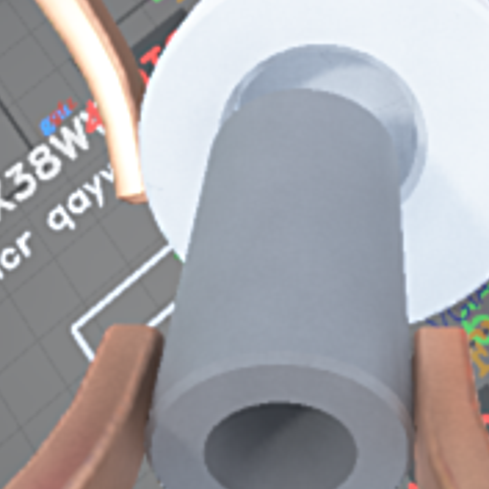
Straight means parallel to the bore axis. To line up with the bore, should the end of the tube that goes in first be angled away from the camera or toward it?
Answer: away
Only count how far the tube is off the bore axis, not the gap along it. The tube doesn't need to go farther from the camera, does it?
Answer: No, it doesn't.
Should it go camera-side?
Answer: Yes.
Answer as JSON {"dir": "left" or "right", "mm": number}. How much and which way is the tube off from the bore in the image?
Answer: {"dir": "left", "mm": 3.0}
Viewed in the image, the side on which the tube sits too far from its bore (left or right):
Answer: Left
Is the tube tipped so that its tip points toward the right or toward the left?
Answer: Its tip points toward the left.
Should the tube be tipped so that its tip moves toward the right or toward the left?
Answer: Its tip should move toward the right.
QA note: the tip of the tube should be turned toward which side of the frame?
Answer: Right
